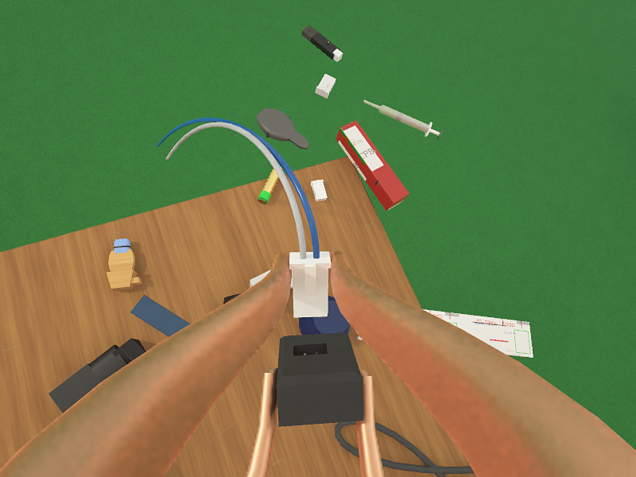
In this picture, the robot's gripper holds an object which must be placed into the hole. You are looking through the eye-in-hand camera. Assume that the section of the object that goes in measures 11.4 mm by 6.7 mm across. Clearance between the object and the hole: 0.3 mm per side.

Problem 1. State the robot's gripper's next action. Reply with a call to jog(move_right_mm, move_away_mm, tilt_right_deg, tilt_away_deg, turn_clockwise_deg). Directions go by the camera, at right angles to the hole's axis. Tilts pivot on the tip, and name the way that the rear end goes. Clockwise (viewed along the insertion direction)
jog(-0.5, -1.6, -1, 16, -1)

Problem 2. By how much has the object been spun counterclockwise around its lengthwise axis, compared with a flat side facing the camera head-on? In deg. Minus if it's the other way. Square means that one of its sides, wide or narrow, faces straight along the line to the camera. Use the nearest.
2

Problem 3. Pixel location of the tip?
(310, 311)

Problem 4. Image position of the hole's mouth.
(310, 349)

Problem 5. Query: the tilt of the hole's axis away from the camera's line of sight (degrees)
61°

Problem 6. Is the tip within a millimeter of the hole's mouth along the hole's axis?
No

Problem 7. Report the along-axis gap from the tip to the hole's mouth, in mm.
13.5 mm

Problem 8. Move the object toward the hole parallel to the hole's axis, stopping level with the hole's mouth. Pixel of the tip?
(311, 347)

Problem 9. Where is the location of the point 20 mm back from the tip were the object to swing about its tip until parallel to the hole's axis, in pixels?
(308, 255)
